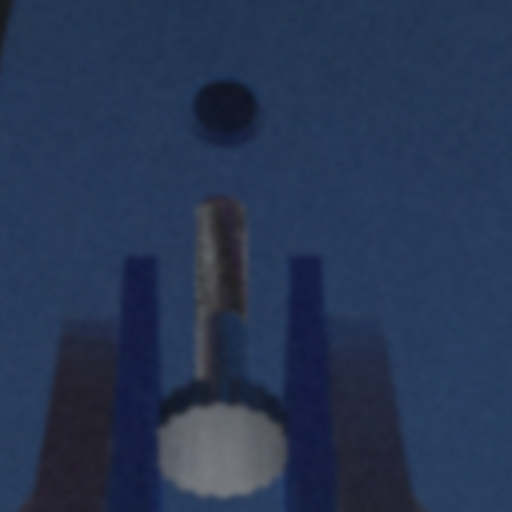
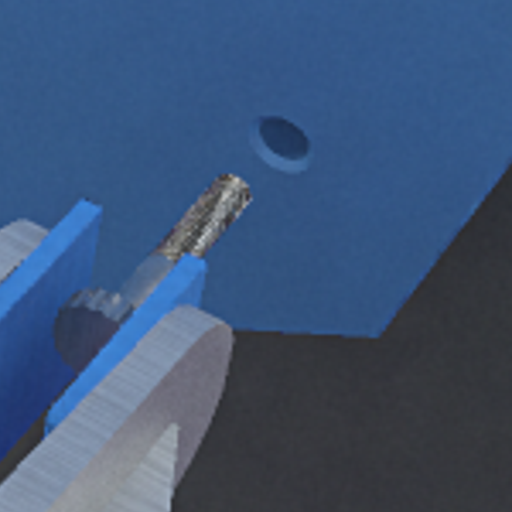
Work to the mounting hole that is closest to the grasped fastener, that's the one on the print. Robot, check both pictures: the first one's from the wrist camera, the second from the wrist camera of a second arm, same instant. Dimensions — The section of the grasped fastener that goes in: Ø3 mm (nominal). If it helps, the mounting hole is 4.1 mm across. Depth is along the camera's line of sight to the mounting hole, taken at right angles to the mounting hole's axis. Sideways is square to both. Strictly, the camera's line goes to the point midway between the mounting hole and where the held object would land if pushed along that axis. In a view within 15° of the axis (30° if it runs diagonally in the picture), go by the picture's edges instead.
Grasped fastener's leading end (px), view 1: (221, 212)
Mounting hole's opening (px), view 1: (224, 112)
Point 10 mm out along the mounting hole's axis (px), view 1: (214, 204)
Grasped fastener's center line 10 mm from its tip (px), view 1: (221, 328)
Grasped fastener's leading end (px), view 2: (233, 189)
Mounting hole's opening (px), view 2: (280, 144)
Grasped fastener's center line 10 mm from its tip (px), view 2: (164, 269)
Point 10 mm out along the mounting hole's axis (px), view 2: (220, 230)
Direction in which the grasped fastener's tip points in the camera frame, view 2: [0.46, -0.47, 0.75]
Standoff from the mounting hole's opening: 0.0078 m
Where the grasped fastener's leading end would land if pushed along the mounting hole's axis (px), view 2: (280, 122)
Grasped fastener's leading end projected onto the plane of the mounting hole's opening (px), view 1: (228, 140)

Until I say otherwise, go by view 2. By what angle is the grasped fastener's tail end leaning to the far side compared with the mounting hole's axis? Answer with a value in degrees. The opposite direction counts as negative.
-3

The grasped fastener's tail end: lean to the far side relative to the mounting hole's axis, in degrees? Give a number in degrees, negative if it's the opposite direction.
-3

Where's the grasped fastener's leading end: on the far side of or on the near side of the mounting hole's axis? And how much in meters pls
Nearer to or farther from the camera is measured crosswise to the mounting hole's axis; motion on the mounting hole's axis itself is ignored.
0.0020 m to the near side

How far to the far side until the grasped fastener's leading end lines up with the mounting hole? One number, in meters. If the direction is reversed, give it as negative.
0.0020

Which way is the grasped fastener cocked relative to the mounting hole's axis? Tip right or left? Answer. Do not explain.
Right
